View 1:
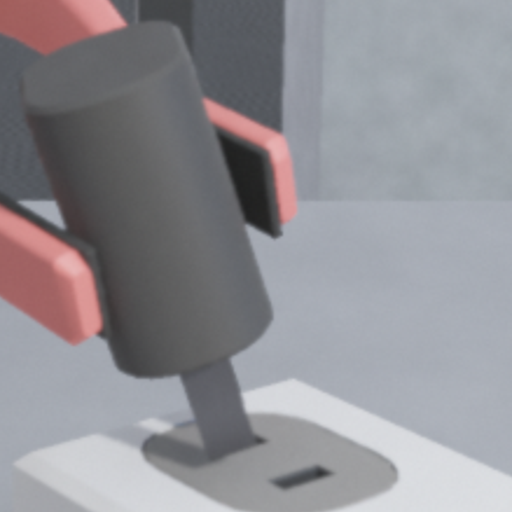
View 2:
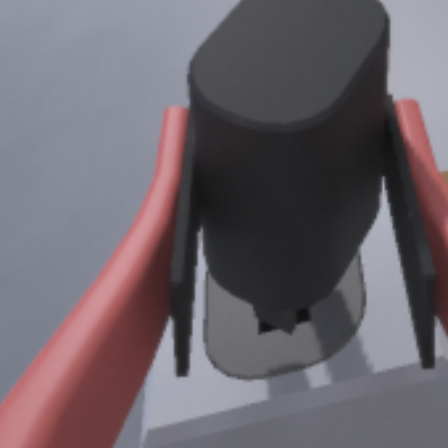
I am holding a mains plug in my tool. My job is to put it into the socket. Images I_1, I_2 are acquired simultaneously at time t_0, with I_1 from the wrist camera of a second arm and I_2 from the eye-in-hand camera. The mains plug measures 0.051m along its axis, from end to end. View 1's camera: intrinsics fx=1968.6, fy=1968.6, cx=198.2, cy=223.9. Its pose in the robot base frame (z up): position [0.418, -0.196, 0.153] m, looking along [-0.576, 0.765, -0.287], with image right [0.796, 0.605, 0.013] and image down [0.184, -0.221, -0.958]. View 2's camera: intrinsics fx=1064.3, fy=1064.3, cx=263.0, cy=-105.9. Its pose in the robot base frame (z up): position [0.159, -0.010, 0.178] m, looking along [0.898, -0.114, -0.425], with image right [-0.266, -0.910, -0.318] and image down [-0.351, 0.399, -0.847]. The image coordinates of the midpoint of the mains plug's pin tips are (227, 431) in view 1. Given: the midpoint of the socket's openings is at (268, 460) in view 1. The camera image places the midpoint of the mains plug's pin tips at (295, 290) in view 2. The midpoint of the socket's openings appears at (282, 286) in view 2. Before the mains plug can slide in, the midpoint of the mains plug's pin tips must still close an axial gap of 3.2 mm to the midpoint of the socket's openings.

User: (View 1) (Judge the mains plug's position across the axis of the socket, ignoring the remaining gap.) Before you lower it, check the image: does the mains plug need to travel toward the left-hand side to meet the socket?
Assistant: No
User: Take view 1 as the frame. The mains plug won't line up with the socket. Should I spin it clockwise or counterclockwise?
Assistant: Spin it 32° counterclockwise.
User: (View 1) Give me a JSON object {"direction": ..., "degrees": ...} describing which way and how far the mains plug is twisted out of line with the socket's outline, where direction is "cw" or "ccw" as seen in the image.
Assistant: {"direction": "cw", "degrees": 32}
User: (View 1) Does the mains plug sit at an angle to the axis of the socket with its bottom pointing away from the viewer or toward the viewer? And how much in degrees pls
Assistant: Away, 4°
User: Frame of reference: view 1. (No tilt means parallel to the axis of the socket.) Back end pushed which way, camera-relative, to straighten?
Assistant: Away from the camera.
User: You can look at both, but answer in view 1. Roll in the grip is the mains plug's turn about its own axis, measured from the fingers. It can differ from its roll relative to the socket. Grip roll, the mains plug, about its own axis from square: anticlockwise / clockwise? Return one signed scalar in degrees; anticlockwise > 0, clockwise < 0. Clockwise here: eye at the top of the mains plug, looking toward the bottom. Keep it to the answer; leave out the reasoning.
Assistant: -31
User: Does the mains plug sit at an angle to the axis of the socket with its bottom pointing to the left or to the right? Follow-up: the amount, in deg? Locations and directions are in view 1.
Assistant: Right, 18°
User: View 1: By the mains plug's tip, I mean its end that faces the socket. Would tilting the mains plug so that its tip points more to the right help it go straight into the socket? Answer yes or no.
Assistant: no
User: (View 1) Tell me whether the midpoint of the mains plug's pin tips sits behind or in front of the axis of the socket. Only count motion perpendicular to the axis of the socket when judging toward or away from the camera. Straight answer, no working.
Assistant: Behind
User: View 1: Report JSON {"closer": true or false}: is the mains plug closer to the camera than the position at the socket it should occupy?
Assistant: {"closer": false}
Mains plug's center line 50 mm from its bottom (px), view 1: (102, 68)
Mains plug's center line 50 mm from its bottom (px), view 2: (291, 46)
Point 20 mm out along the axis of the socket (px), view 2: (240, 194)
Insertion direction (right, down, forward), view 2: [0.32, 0.85, 0.43]
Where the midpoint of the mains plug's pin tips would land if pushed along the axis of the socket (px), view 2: (301, 304)
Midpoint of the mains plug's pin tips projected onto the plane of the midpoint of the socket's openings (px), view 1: (227, 454)
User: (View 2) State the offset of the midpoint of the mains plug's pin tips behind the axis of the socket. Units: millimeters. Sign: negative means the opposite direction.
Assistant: -5.3
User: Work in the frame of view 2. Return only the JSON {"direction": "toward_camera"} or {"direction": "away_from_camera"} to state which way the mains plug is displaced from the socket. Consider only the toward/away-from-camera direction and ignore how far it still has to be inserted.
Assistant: {"direction": "toward_camera"}
